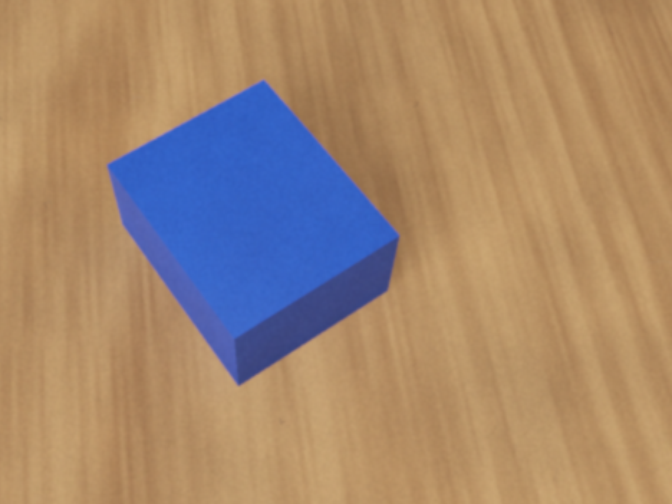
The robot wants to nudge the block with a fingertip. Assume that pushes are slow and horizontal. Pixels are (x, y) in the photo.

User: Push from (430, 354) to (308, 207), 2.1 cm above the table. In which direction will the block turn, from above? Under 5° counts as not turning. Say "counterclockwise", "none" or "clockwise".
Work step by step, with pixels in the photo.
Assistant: In the photo, it goes mostly up.
The center of mass is at (251, 229). Projected to the push's height, it's at (250, 210).
The push's line passes right of the center of mass.
Pushing up, right of the center of mass, turns it counterclockwise.
Answer: counterclockwise
